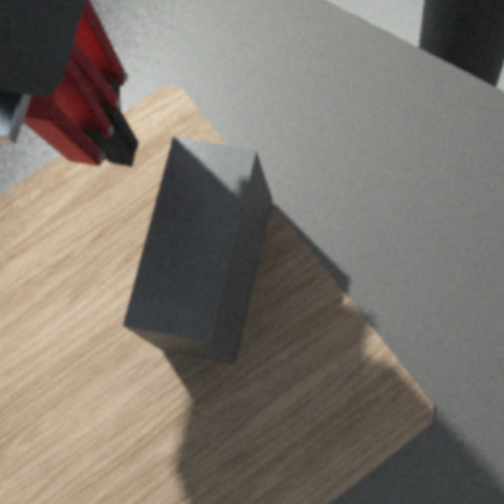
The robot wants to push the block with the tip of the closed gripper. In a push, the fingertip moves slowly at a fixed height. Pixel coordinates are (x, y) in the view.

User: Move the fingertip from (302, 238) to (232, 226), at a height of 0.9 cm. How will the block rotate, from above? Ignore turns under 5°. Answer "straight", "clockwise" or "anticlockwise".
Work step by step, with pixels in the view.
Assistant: In the view, it goes mostly left.
The center of mass is at (206, 256). Projected to the push's height, it's at (215, 269).
The push's line passes above the center of mass.
Pushing left, above the center of mass, turns it counterclockwise.
Answer: anticlockwise
